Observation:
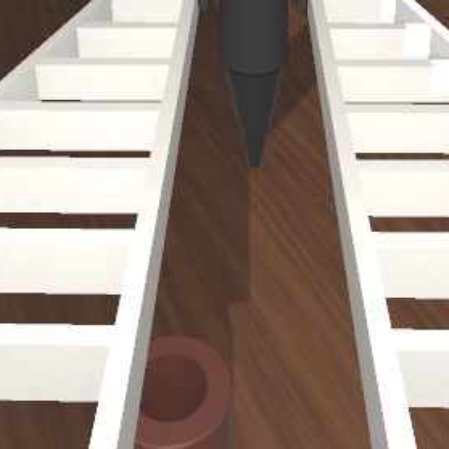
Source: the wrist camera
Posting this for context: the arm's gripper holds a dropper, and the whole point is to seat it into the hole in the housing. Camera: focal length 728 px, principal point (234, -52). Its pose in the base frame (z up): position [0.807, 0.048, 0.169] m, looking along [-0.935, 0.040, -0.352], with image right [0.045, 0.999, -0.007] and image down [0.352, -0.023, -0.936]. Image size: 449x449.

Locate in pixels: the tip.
(254, 164)

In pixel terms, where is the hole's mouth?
(170, 386)

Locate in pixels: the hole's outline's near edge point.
(168, 422)

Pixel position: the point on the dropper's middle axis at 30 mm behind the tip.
(253, 29)

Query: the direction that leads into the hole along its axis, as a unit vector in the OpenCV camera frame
[0.01, 0.94, 0.35]

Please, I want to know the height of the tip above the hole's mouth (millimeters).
15.6 mm

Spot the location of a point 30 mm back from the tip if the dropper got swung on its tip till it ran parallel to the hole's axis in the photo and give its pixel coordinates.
(255, 31)

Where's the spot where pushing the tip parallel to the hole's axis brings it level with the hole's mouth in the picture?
(254, 226)

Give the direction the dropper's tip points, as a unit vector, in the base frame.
[0.03, 0.01, -1.00]

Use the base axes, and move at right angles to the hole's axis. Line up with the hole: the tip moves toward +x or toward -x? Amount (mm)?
+x, 35.7 mm

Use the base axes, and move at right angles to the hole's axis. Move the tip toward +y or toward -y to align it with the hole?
-y

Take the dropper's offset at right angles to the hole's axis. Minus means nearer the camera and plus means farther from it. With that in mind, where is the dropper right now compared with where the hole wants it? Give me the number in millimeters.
+35.8 mm

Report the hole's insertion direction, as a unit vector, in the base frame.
[0.00, 0.00, -1.00]

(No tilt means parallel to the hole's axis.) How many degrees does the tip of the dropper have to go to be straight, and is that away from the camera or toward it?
2°, away from the camera

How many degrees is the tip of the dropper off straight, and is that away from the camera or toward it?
2°, toward the camera
